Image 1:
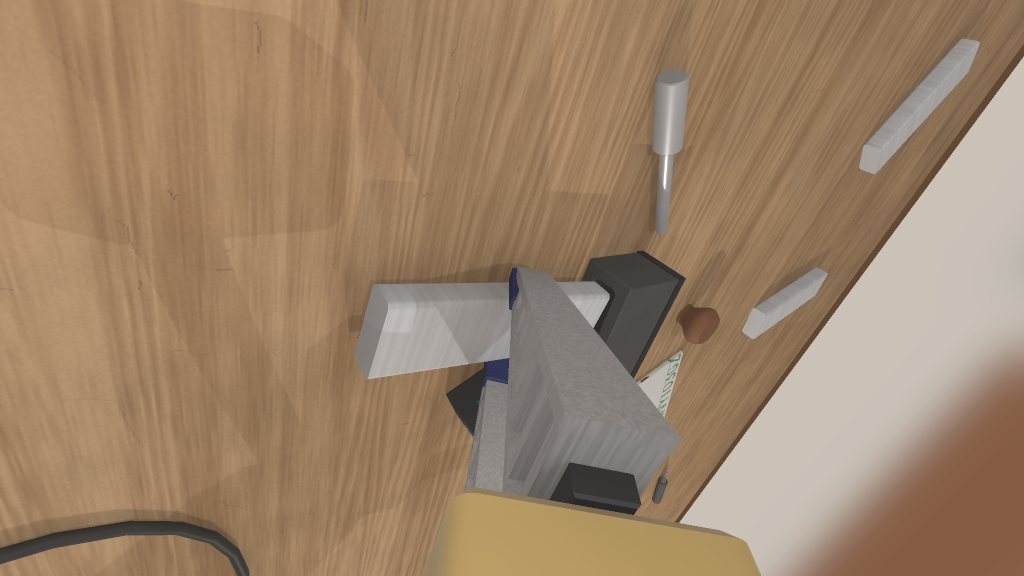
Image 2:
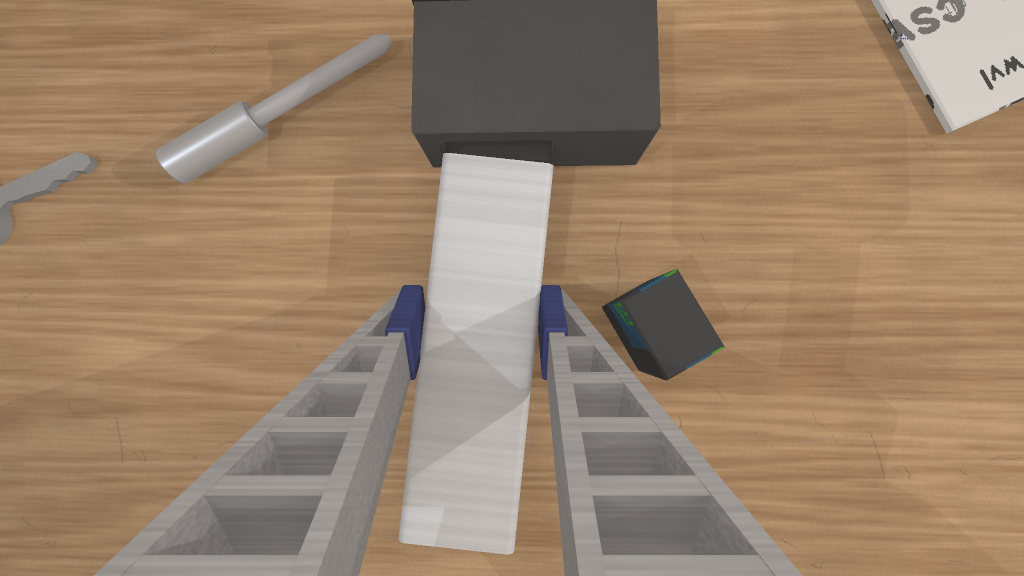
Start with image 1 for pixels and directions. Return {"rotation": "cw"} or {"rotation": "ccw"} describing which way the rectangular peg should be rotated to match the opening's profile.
{"rotation": "ccw"}
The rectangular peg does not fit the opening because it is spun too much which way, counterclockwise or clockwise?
clockwise
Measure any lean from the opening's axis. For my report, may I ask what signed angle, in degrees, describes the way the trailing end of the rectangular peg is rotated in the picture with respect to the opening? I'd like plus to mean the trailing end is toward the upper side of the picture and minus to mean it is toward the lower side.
+6°
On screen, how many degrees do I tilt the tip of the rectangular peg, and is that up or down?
6°, up
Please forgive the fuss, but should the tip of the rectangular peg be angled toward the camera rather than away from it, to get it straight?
Yes
